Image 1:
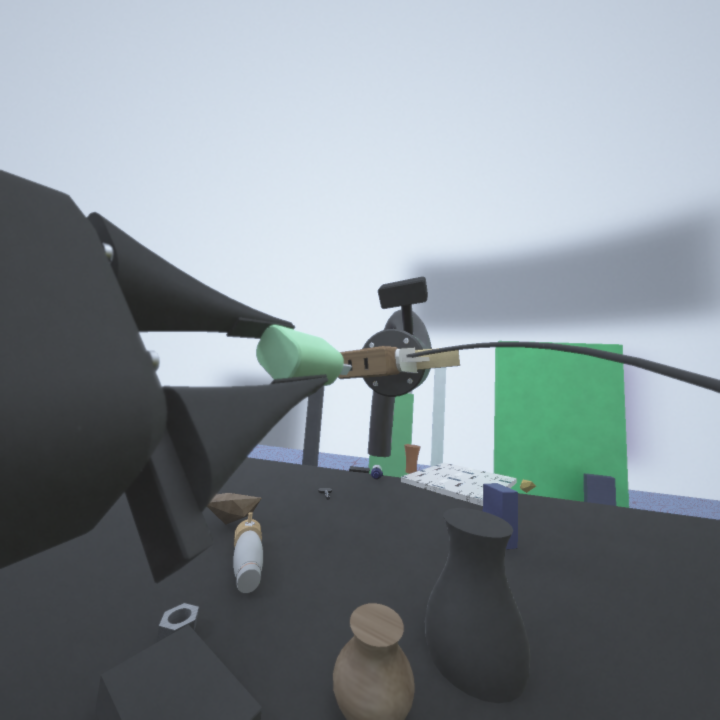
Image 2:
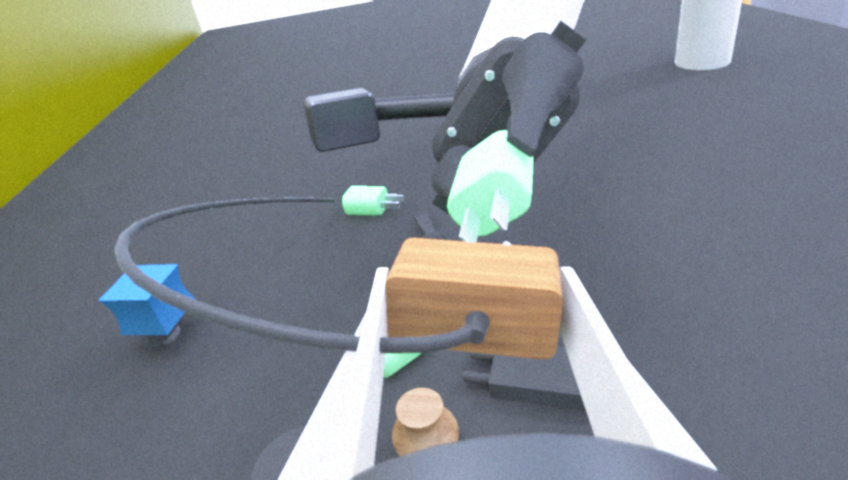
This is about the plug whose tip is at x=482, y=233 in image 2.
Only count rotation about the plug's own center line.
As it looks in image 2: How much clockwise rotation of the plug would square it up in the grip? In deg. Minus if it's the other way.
-17.6
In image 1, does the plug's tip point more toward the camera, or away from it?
Away
